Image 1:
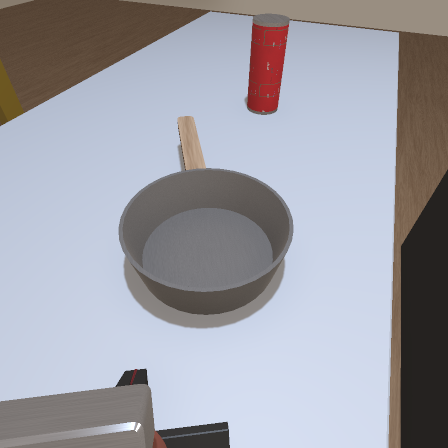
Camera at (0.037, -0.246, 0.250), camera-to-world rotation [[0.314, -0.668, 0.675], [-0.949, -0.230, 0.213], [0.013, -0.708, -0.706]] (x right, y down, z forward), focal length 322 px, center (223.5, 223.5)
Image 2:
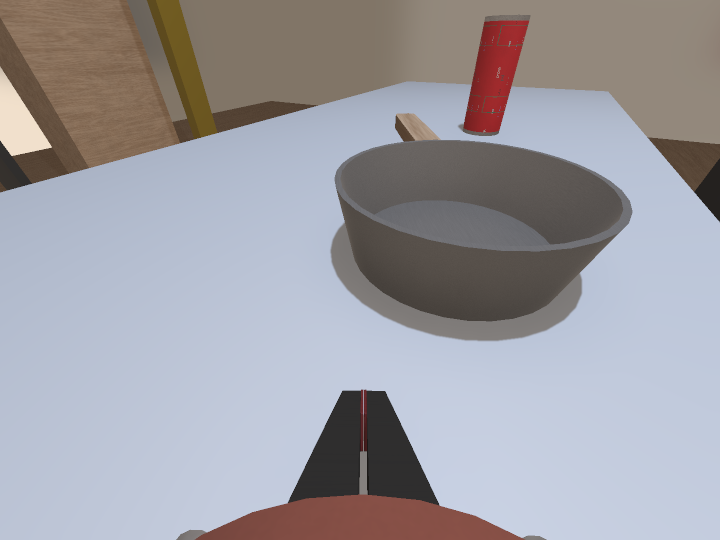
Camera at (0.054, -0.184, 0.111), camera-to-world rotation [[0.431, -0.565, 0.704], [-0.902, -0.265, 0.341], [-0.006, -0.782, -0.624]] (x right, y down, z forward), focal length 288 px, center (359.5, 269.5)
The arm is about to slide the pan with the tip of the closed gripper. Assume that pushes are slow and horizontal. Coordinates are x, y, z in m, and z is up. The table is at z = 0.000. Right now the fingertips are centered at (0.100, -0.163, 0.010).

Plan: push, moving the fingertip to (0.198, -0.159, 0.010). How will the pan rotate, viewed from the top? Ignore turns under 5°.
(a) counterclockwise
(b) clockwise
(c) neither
c

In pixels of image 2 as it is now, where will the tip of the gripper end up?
(427, 256)

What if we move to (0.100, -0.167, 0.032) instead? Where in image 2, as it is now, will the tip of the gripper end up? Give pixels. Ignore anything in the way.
(375, 376)

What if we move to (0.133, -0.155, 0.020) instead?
(381, 315)

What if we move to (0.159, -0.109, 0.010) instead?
(321, 270)

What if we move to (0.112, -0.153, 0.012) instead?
(353, 364)

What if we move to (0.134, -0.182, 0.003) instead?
(436, 360)
